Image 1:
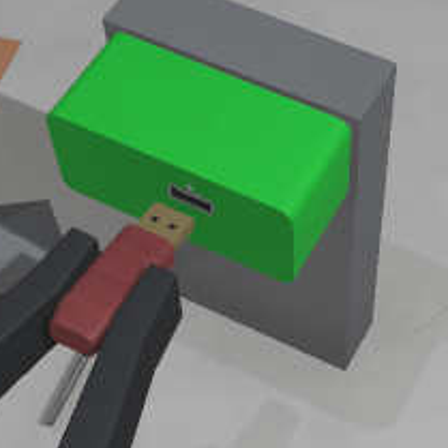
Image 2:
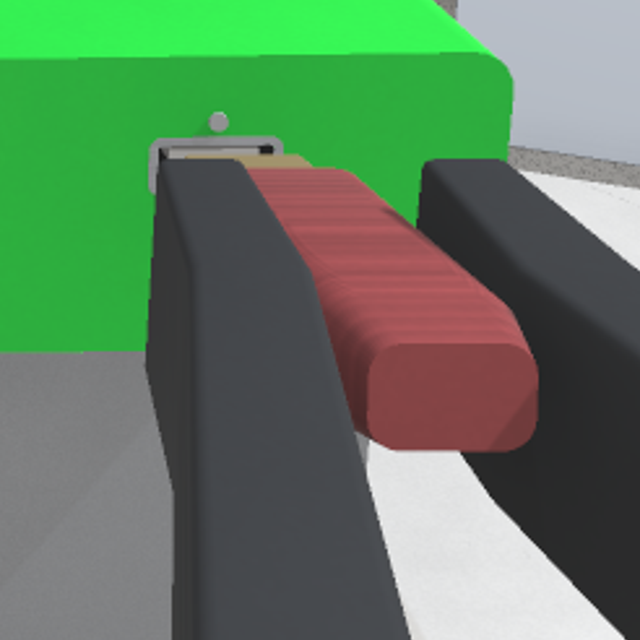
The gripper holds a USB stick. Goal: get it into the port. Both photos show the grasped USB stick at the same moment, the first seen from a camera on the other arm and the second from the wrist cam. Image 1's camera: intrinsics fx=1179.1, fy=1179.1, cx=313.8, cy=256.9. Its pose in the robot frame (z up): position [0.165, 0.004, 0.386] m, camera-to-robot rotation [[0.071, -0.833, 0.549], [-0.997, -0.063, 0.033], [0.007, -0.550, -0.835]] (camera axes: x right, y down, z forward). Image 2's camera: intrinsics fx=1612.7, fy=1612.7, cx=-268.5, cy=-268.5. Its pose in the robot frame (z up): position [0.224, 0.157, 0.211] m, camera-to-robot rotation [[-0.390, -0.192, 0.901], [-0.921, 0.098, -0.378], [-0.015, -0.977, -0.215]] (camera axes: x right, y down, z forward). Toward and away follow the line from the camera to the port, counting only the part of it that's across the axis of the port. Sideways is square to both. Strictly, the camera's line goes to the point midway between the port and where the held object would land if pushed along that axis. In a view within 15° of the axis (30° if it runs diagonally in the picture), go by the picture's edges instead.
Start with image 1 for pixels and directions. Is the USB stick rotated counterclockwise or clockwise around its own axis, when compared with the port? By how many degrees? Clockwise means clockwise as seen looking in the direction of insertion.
1° clockwise
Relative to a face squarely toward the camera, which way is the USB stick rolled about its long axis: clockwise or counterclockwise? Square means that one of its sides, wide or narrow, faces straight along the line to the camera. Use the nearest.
Counterclockwise
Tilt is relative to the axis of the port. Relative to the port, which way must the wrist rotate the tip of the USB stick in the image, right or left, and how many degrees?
Left, 4 degrees
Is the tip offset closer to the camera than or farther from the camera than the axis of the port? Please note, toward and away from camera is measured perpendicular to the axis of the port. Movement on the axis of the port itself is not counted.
Closer
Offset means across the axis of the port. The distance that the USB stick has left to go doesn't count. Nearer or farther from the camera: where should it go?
farther
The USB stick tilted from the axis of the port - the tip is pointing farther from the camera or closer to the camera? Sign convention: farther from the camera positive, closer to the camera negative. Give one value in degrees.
+8
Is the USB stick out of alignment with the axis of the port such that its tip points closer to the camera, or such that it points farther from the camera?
Farther
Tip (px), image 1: (174, 215)
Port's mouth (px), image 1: (191, 199)
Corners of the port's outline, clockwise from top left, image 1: (170, 185), (210, 202), (211, 213), (172, 196)
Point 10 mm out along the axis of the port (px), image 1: (172, 226)
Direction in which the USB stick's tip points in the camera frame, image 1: [0.44, -0.65, 0.62]
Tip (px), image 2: (242, 176)
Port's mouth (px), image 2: (215, 166)
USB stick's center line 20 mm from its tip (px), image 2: (313, 250)
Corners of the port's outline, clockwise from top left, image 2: (158, 146), (274, 144), (271, 185), (157, 187)
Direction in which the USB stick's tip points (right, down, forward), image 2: [0.00, -0.06, 1.00]
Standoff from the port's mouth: 8.3 mm
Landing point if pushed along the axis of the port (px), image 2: (218, 138)
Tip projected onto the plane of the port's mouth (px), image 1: (190, 192)
